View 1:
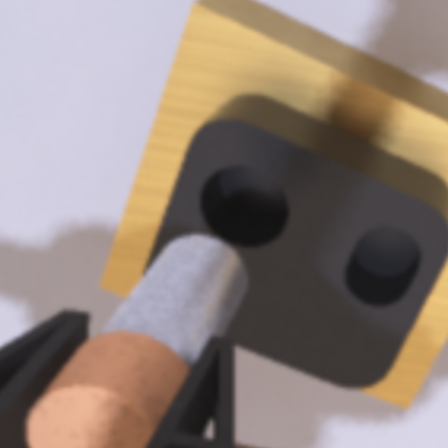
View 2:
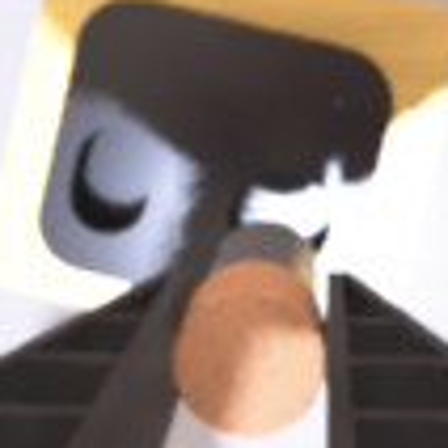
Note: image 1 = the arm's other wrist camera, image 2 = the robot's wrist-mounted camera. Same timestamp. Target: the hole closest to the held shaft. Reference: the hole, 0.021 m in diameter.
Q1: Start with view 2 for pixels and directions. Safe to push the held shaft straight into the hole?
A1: Yes. It's lined up and straight, so push it straight in.
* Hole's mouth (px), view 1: (244, 207)
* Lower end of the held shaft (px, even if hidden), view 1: (205, 271)
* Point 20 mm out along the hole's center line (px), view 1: (221, 242)
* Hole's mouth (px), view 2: (280, 222)
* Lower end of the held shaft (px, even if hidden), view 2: (267, 267)
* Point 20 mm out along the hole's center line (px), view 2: (276, 243)
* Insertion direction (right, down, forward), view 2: [0.05, -0.08, 1.00]
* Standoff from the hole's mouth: 35 mm
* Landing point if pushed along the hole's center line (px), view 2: (275, 226)
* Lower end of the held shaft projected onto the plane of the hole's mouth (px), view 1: (248, 205)
